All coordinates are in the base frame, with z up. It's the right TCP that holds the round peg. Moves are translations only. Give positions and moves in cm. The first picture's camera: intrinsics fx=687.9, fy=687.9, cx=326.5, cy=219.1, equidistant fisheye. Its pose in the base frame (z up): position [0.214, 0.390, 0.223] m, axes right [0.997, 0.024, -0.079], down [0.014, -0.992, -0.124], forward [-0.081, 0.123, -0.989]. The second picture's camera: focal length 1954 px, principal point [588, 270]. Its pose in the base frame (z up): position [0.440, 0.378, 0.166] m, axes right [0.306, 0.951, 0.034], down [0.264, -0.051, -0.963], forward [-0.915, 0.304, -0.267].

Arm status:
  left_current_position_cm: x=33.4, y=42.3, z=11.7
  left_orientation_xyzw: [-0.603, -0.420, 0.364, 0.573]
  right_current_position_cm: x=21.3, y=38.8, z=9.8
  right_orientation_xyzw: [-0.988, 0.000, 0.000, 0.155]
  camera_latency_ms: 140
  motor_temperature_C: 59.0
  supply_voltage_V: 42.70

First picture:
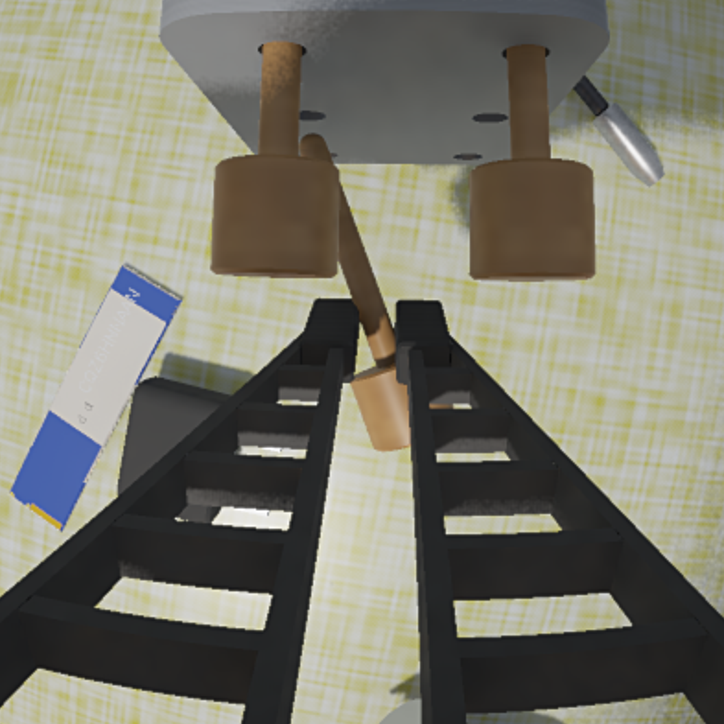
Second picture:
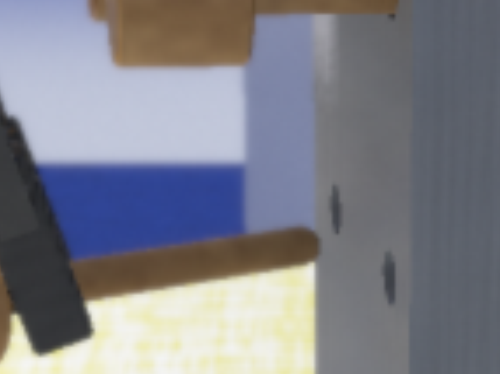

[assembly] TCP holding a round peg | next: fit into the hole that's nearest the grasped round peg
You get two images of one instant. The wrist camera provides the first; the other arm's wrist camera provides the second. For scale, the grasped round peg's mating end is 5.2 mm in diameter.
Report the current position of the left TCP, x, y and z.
x=33.4, y=42.3, z=11.7
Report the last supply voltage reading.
42.70 V
